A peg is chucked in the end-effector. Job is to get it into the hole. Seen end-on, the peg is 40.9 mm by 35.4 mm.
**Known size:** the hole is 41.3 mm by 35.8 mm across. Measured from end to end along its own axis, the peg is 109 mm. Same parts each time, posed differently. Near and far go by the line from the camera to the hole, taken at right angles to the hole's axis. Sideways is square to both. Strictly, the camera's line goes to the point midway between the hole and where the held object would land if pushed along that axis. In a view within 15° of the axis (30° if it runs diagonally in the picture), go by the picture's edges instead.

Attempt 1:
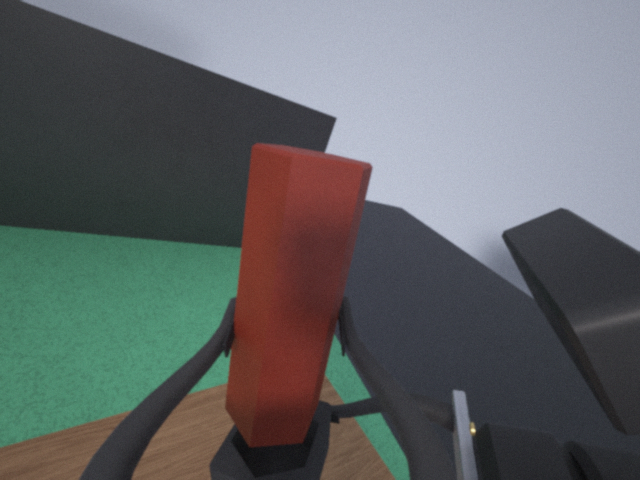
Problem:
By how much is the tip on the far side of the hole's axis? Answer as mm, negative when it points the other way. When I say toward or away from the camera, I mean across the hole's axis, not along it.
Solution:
-2.0
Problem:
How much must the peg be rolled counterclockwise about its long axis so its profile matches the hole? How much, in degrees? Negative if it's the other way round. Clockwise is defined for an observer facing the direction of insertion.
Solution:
0
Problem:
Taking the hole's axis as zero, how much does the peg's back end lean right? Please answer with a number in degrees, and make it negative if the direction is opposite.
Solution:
9
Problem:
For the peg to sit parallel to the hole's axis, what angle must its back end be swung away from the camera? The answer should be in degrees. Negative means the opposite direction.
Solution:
-1
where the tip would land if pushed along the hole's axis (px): (274, 436)
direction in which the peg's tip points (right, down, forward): [-0.18, 0.93, 0.32]

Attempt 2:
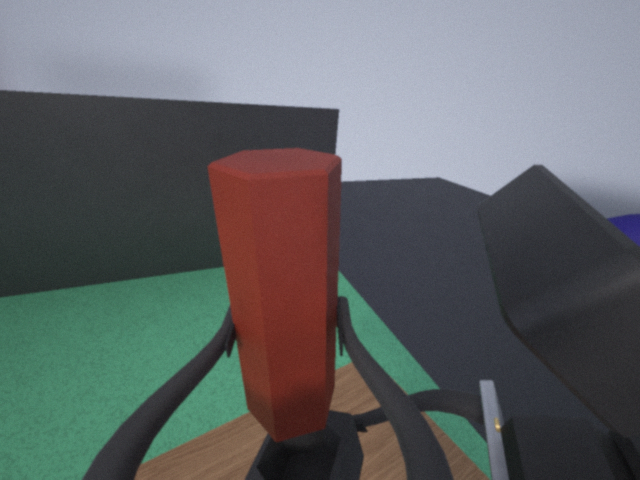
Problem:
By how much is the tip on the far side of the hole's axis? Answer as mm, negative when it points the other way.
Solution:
6.1
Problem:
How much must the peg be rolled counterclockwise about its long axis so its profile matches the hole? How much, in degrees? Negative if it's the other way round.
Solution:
-5
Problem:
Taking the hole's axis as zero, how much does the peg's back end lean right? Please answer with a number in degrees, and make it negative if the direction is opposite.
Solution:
11
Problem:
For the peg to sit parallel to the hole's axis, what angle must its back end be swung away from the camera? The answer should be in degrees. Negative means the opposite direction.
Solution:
10
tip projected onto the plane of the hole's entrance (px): (306, 434)
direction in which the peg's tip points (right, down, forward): [0.00, 0.90, 0.44]

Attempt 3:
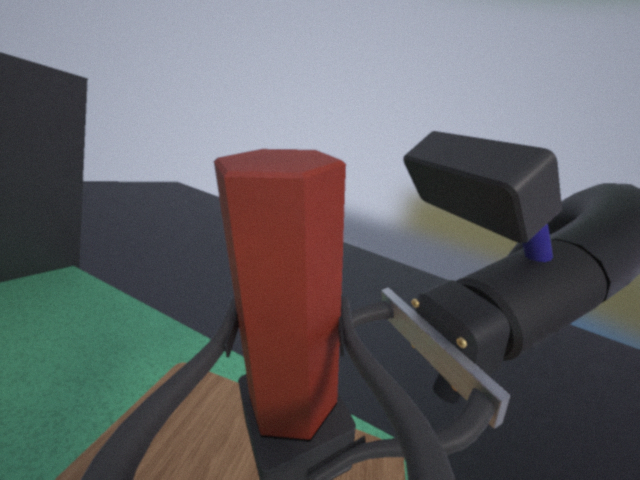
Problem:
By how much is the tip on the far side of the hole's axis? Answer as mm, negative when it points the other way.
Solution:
0.0
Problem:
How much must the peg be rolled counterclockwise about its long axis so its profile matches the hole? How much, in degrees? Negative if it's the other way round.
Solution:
0
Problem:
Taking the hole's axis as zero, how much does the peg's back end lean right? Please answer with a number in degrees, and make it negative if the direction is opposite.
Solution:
0
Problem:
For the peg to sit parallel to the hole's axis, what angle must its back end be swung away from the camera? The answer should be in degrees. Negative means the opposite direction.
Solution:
0
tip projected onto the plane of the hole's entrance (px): (292, 400)
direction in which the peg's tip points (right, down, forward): [0.00, 0.90, 0.44]
